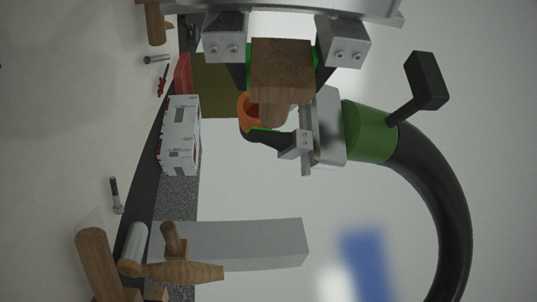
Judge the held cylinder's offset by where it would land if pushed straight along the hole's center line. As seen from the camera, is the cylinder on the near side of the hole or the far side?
near
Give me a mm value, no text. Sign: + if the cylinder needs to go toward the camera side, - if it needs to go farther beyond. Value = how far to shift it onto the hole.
-19.9
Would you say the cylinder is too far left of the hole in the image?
No
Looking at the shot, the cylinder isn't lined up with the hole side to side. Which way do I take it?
Left
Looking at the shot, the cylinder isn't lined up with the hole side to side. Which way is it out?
Right
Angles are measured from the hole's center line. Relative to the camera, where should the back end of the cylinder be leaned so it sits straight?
Away from the camera
